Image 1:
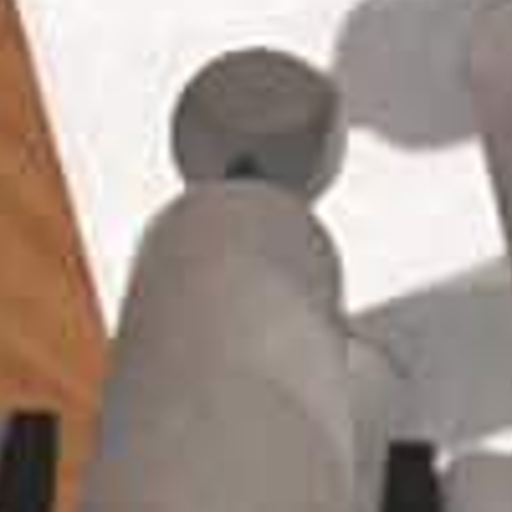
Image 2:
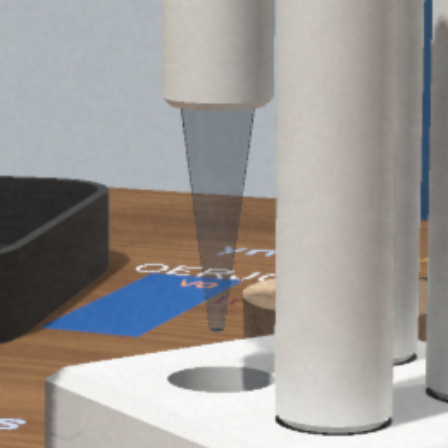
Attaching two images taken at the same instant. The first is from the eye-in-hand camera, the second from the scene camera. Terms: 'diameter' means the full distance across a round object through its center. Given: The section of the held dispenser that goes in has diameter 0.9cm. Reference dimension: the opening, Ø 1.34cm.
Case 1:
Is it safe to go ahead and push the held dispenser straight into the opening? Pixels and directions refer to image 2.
Yes. It's lined up and straight, so push it straight in.
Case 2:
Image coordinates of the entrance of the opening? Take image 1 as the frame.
(258, 136)
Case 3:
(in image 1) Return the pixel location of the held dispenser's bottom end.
(245, 164)
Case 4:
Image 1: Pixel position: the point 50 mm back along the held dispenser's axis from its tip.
(226, 403)
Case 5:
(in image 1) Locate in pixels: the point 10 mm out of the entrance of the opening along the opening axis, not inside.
(256, 171)
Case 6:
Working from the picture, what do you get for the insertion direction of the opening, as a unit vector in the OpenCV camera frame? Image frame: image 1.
[0.00, -0.36, 0.93]
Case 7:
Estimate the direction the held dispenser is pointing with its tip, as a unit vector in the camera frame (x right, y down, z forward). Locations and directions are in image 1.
[0.00, -0.36, 0.93]
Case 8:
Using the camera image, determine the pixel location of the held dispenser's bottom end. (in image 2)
(216, 329)
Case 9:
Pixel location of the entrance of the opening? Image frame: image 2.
(221, 379)
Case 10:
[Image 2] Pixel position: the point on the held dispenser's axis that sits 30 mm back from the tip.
(217, 85)
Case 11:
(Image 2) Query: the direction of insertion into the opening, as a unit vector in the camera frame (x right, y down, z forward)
[0.00, 0.99, 0.16]
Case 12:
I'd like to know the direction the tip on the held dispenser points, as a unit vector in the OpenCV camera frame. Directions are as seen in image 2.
[0.00, 0.99, 0.16]
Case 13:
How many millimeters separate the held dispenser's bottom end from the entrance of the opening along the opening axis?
6 mm
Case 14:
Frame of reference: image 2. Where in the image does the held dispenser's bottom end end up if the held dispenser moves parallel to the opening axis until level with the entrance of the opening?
(216, 380)
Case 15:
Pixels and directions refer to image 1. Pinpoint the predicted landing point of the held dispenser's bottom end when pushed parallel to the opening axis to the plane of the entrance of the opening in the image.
(247, 142)
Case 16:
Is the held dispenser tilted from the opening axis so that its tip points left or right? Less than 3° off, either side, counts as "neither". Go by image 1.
neither
